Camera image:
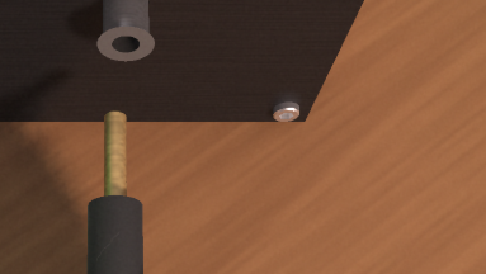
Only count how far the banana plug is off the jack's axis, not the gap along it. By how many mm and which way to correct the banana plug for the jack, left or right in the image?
1.9 mm right

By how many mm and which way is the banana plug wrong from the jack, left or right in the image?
1.9 mm left

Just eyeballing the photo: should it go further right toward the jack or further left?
It should go further right.

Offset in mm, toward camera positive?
-10.9 mm

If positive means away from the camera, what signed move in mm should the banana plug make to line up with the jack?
-10.9 mm

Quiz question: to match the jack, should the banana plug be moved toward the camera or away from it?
Toward it
